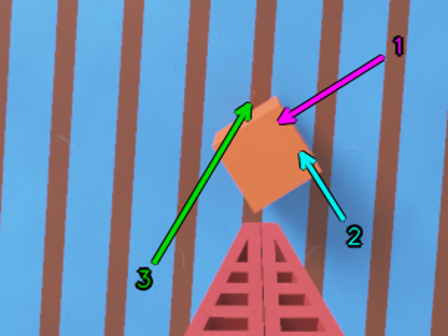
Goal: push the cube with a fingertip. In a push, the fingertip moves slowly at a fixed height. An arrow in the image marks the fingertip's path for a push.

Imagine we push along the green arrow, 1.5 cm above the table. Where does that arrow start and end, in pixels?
From (154, 262) to (248, 105)

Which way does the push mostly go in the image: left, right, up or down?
up

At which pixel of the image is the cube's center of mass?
(266, 151)

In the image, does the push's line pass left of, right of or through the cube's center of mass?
Left of it

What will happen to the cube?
It slides, and turns clockwise by about 35° (seen from above).
